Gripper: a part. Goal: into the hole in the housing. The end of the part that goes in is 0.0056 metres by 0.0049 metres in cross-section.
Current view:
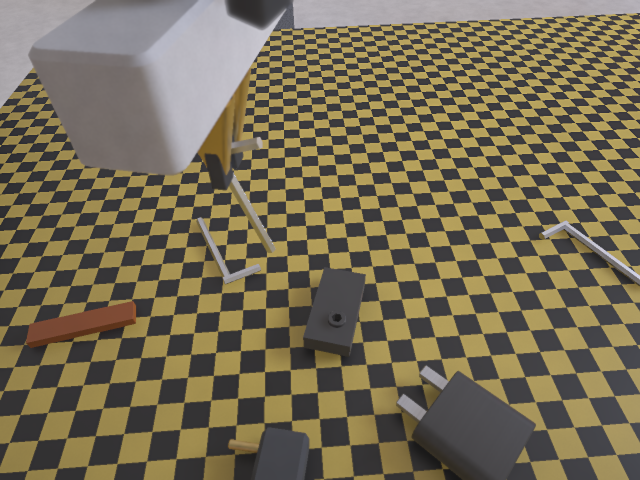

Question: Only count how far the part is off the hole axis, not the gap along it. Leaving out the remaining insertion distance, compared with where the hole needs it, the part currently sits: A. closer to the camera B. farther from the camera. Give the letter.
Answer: B
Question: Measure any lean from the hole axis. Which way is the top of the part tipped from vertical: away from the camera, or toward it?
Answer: away
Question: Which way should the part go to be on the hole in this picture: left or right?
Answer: right
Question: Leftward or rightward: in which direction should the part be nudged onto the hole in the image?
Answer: Rightward
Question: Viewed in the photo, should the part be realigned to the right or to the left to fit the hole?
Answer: Right
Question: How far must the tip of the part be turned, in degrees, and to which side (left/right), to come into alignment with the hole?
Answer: 17 degrees, left
